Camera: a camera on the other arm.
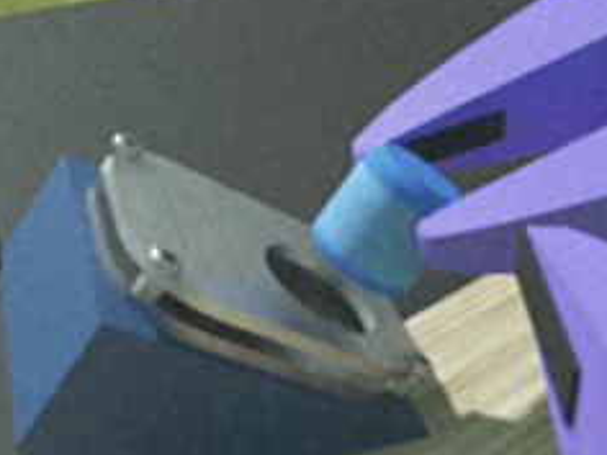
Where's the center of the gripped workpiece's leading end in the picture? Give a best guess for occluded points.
(353, 265)
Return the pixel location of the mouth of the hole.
(320, 287)
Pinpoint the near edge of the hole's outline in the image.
(304, 307)
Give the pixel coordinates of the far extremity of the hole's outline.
(333, 270)
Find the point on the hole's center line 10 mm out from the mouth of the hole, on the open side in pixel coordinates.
(347, 252)
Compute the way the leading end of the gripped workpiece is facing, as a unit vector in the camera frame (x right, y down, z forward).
[-0.57, 0.76, 0.31]
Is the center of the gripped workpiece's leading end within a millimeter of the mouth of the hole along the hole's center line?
No
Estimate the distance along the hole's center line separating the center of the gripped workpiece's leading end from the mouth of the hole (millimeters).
9.1 mm
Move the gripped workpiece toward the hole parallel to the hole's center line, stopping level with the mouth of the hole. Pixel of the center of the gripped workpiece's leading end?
(328, 297)
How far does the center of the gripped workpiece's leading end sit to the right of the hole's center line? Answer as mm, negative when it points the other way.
2.7
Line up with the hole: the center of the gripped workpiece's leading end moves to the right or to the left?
Left
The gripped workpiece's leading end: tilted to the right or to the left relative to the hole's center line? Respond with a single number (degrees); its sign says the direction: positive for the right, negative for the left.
0.0
